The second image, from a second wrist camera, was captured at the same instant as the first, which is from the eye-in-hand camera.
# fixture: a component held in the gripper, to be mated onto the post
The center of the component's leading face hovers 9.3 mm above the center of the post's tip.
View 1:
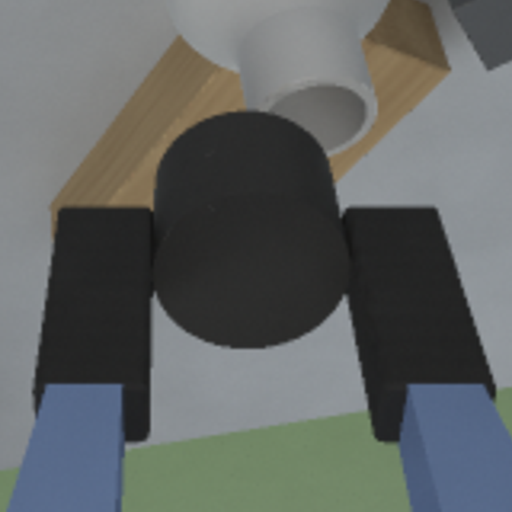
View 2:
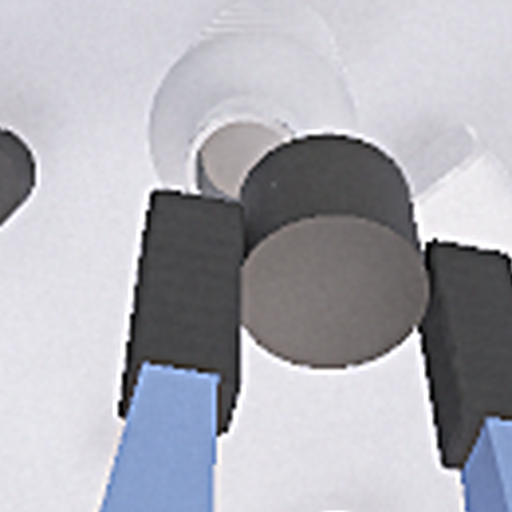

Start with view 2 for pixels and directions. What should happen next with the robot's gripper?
Swing the component's tail end 2° to the left and 20° toward the top of the picture, pivoting on its leading end. Shift the component 10 mm to the left and 2 mm toward the top of the picture. Then push it straight on.
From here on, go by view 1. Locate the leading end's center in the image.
[243, 187]
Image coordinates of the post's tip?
[314, 121]
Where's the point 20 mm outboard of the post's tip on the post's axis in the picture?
[346, 256]
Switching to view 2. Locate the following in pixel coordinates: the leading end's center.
[324, 208]
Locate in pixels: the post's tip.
[244, 171]
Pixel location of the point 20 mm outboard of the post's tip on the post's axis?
[236, 211]
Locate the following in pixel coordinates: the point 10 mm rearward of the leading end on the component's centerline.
[329, 259]
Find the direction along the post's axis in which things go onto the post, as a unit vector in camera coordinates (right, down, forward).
[0.04, -0.30, 0.95]
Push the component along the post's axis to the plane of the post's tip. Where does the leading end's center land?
[322, 190]
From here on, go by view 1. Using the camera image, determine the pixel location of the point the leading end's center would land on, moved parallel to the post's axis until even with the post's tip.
[232, 126]
